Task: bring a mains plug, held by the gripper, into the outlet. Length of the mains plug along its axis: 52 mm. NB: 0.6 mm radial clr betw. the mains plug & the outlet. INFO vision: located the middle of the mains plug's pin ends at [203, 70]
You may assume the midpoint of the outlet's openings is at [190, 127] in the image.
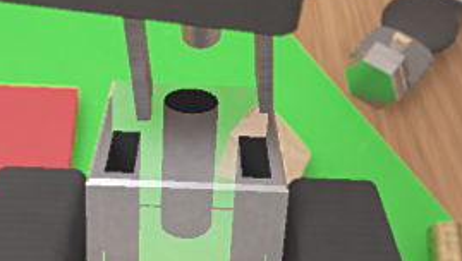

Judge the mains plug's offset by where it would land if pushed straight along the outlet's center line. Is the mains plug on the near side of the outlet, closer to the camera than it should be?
No
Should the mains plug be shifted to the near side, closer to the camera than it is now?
Yes
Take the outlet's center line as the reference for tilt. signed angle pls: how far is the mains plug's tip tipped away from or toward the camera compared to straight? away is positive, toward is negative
+13°
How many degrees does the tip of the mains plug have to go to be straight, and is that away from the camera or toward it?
13°, toward the camera
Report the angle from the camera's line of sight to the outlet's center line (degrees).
60
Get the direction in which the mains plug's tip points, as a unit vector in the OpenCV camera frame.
[0.05, 0.82, 0.57]
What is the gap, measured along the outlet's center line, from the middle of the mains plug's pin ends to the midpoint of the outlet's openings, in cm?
0.2
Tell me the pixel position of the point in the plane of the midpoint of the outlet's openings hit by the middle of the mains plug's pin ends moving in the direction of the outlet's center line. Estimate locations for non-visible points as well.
[202, 90]
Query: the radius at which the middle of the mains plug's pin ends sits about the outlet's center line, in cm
0.9
